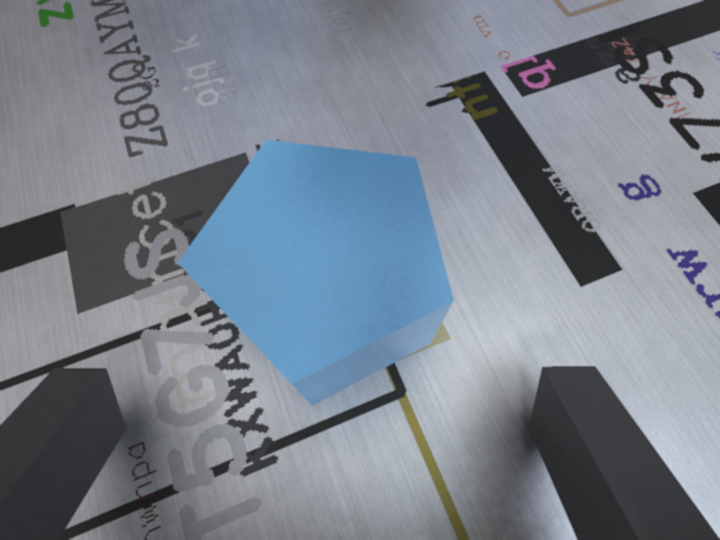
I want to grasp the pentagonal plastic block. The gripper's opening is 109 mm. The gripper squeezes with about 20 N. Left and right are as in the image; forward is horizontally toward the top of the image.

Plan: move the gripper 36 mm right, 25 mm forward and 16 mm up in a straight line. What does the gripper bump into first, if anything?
The pentagonal plastic block
